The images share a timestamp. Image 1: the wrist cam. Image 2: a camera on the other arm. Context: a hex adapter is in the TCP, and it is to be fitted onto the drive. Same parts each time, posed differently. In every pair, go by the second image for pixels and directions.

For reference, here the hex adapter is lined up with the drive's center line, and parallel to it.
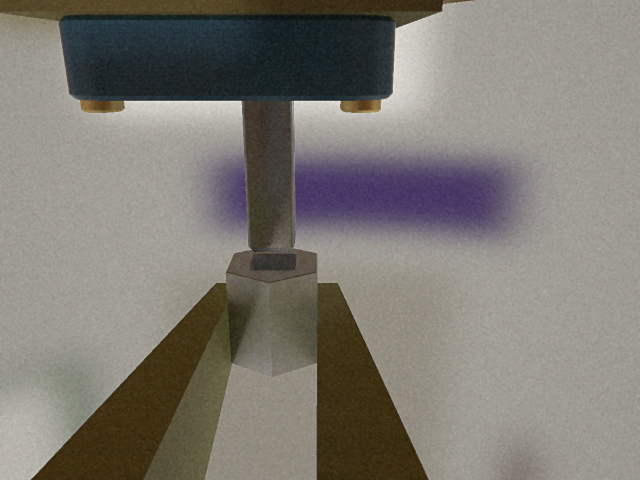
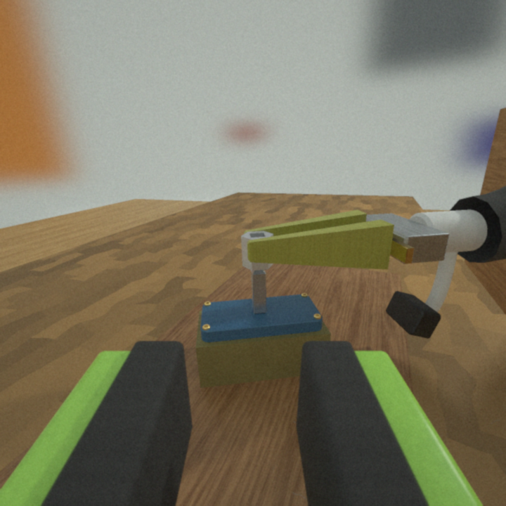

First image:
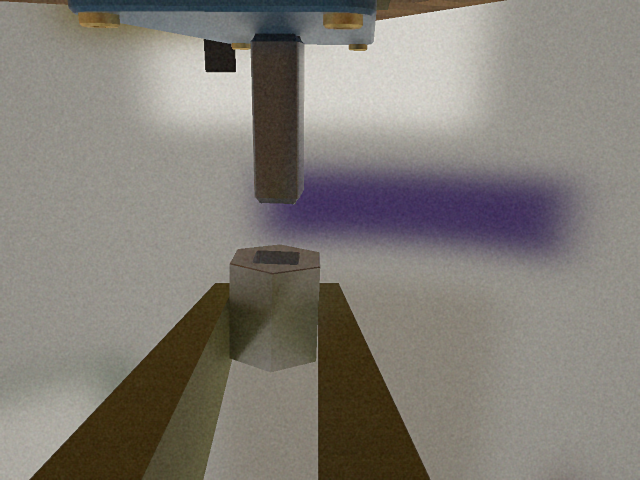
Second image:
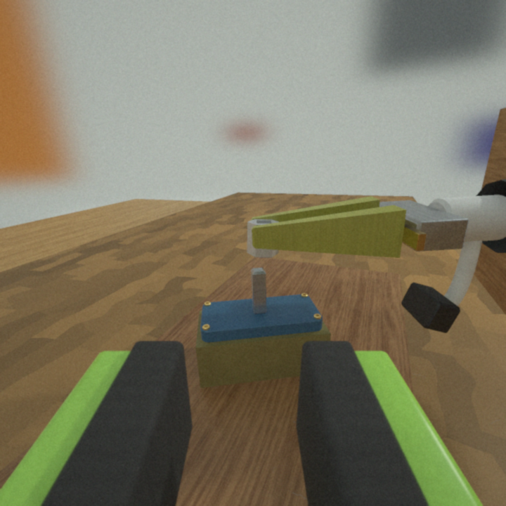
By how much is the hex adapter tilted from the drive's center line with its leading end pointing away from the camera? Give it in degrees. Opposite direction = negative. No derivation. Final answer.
-2
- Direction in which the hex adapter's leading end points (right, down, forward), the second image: [-0.02, 0.95, 0.31]
